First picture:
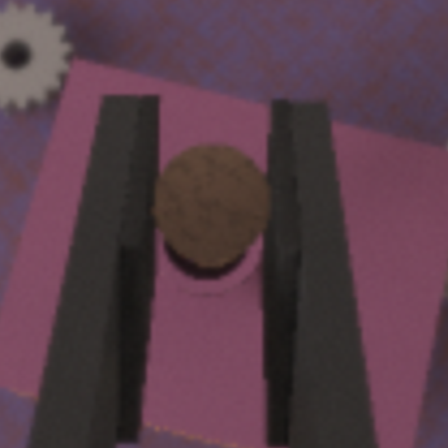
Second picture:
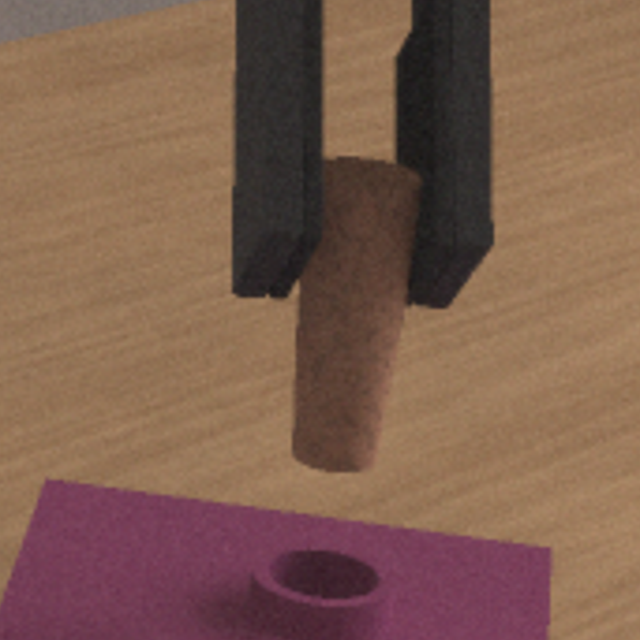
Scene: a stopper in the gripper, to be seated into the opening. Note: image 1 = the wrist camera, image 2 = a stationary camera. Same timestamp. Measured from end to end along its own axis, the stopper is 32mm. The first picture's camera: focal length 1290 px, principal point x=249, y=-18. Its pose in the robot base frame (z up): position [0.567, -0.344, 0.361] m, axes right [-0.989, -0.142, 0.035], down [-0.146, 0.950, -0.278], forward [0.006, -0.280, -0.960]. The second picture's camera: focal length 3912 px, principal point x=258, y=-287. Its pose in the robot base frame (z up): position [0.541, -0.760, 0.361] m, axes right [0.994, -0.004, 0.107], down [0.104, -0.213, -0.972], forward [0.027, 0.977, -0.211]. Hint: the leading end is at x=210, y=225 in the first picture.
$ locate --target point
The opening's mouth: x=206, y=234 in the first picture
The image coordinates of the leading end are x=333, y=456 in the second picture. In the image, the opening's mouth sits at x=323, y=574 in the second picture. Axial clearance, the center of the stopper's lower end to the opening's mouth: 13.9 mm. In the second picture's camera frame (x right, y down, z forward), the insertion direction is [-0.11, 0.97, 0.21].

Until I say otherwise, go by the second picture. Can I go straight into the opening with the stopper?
Yes. It's lined up and straight, so guide it straight in.
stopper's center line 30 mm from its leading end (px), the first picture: x=211, y=204
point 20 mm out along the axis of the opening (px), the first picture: x=207, y=220
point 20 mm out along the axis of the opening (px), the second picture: x=343, y=405
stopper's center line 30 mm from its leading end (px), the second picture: x=363, y=196
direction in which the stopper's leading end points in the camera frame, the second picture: [-0.10, 0.98, 0.19]
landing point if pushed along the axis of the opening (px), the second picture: x=319, y=573
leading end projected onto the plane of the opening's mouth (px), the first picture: x=209, y=235
